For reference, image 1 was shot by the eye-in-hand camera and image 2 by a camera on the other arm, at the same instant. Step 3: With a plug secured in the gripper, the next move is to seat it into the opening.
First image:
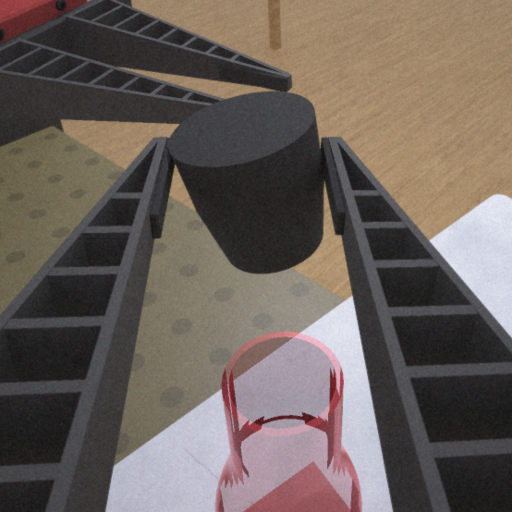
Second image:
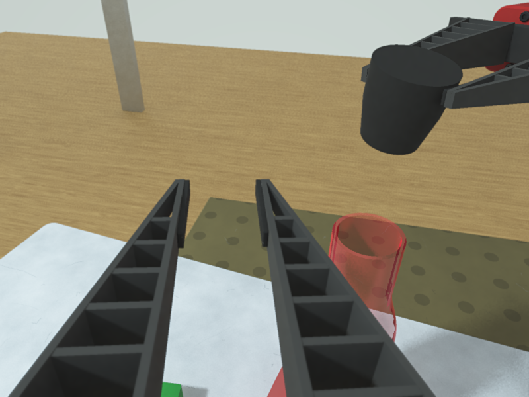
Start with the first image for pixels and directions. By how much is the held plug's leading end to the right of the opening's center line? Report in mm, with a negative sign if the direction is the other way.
-0.3
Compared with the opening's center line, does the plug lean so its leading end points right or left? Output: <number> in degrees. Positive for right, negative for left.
+10
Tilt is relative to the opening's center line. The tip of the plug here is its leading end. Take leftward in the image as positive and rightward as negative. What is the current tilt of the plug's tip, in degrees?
-10°
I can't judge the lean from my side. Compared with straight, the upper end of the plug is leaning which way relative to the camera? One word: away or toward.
away
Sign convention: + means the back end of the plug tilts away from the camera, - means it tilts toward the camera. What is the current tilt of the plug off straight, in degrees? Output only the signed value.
+2
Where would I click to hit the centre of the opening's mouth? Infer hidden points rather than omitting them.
(282, 379)
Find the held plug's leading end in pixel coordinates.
(274, 239)
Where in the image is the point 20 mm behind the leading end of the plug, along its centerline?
(254, 171)
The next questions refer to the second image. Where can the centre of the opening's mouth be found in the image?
(368, 234)
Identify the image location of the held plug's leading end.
(389, 136)
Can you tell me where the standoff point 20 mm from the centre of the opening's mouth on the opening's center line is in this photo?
(375, 201)
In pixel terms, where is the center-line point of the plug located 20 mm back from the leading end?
(405, 94)
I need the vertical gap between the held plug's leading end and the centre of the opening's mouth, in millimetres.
53.3
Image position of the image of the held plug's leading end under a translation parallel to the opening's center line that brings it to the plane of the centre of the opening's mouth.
(368, 235)
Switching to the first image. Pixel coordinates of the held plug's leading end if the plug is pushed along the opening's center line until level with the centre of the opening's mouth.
(281, 378)
